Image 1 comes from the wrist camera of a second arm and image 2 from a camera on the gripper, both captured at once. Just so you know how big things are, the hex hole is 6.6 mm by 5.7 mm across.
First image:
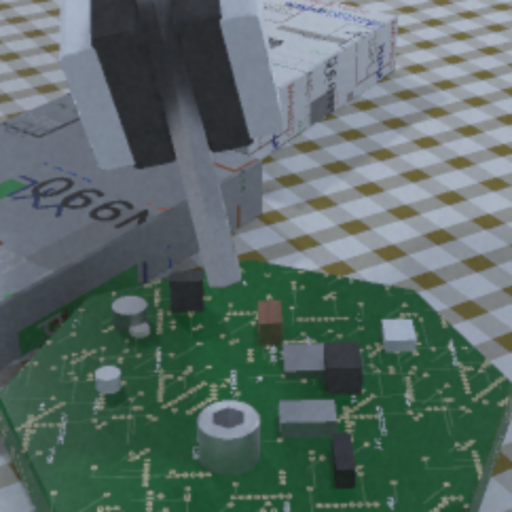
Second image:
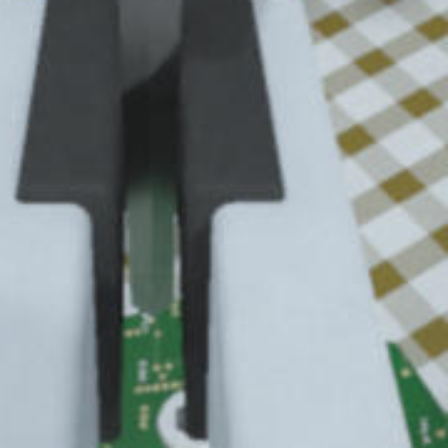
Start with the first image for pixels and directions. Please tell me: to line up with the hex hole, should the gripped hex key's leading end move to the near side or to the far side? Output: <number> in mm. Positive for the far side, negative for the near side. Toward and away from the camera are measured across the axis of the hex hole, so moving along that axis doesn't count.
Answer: 0
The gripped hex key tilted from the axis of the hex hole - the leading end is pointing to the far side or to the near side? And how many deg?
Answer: near side, 10°
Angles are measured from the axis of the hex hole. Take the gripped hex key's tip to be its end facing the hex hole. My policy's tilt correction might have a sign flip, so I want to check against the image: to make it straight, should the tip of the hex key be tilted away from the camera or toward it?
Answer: The tip should be tilted away from the camera.
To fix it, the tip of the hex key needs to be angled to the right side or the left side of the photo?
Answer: It needs to be angled to the left side.
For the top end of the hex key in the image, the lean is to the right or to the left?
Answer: left
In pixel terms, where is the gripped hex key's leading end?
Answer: (225, 281)
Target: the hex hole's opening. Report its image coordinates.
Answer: (228, 417)
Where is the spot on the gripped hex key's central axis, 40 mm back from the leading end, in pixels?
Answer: (168, 52)
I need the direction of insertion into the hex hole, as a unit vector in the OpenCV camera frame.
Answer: [-0.01, 0.85, 0.52]
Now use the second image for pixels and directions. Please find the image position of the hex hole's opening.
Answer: (194, 417)
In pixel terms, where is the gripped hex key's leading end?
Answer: (152, 295)
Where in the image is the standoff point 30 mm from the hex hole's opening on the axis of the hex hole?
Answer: (150, 289)
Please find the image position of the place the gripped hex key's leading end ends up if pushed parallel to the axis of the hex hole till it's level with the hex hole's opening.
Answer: (194, 416)
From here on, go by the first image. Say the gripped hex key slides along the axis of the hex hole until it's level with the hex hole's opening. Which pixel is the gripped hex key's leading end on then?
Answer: (228, 418)
